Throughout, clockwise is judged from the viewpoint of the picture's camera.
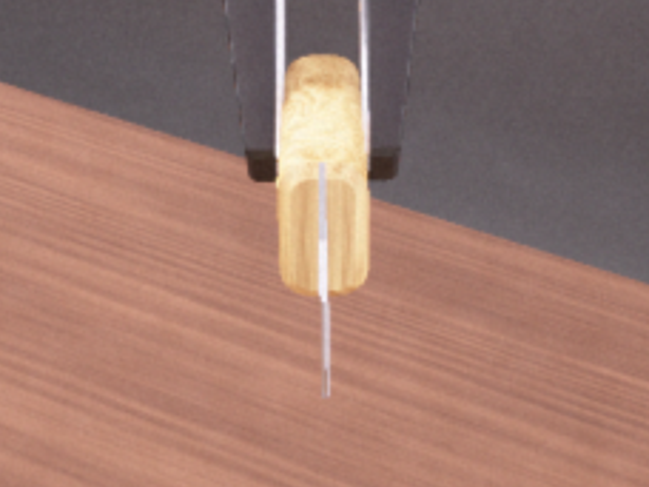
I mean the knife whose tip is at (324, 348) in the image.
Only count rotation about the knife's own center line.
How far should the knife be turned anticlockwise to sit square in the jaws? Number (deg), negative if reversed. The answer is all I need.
0
